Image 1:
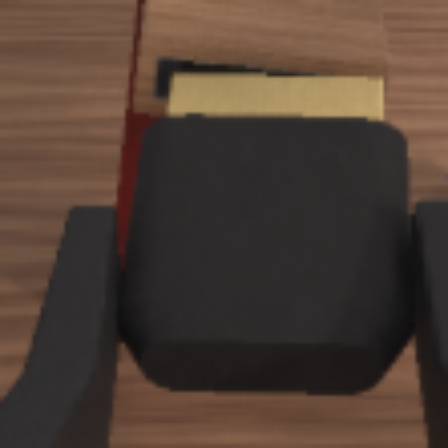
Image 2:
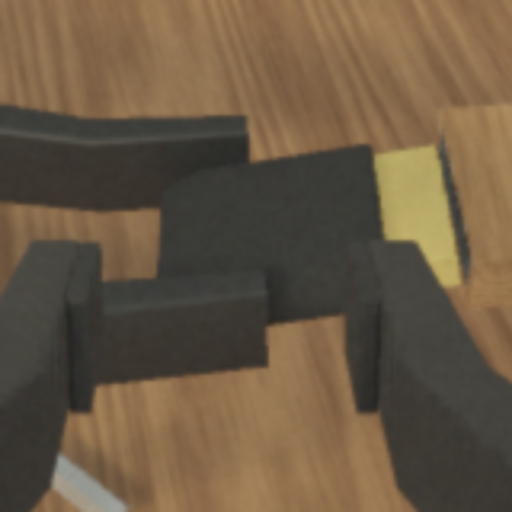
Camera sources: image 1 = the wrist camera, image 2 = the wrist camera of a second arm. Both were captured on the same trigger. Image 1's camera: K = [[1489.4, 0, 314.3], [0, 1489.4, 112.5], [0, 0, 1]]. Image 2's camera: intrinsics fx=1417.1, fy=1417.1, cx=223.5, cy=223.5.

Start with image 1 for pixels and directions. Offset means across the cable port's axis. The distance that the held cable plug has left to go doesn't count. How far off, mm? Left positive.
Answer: -2.2 mm
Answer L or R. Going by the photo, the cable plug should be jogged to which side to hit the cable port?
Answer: L
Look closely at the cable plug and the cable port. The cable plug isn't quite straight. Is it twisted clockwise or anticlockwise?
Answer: anticlockwise
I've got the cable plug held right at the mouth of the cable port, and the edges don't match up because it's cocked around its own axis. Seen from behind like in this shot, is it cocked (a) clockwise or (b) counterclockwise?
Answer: b
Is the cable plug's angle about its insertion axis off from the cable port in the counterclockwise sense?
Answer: Yes.
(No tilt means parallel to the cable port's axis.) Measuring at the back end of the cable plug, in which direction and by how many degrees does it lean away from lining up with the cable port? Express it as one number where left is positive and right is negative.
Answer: +3°
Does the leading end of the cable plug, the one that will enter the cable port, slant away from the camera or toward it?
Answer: toward
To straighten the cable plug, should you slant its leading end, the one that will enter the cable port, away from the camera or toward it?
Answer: away
